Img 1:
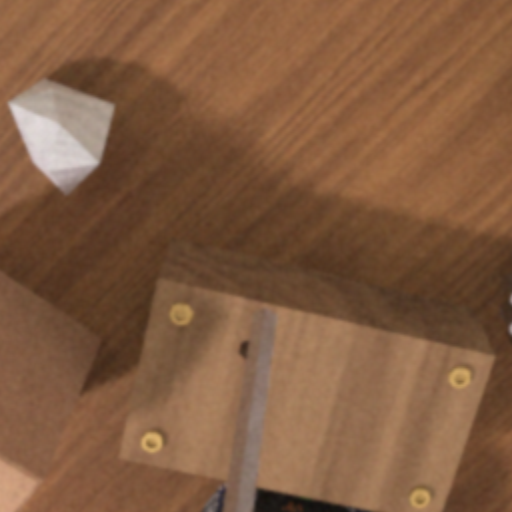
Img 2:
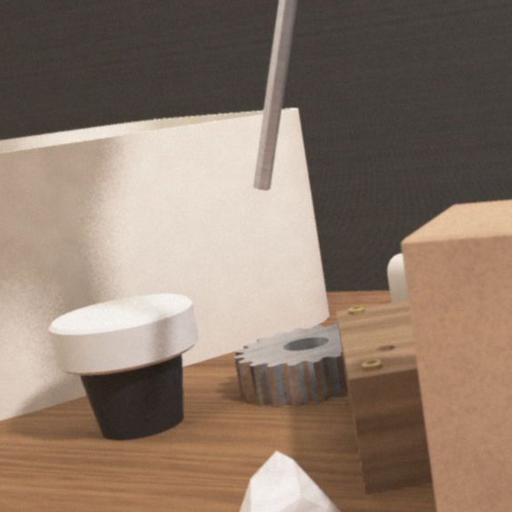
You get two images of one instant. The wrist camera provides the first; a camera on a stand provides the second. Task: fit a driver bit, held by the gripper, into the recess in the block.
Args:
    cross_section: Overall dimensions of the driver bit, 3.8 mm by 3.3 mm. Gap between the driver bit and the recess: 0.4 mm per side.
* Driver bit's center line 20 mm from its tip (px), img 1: (252, 409)
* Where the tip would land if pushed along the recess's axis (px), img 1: (269, 236)
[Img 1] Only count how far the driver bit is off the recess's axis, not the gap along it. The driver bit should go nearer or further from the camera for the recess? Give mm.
Further, 22 mm.
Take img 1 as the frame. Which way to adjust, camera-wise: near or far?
Far.
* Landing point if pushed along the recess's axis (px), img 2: (290, 365)
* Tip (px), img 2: (261, 189)
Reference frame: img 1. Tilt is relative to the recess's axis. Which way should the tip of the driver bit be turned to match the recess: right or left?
Left
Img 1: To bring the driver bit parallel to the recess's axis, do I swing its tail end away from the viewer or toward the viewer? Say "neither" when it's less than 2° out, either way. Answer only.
Toward
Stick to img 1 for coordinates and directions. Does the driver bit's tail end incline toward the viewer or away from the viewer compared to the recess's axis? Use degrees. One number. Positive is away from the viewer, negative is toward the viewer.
+16.7
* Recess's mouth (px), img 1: (250, 349)
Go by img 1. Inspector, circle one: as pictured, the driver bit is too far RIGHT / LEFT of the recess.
Right
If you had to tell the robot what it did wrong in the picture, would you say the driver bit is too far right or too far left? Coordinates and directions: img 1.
I'd say it's too far right.
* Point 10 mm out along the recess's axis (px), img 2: (380, 306)
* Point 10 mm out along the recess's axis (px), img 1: (248, 371)
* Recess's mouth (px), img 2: (386, 348)
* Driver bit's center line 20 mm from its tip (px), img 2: (274, 97)
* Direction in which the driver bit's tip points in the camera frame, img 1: [0.03, -0.61, 0.79]
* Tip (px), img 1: (265, 317)
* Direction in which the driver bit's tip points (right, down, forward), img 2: [-0.17, 0.97, 0.15]
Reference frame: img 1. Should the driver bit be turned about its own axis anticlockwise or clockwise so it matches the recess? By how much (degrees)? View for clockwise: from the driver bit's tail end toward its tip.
Clockwise, 12.6°
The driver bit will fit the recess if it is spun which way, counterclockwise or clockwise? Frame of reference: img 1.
clockwise
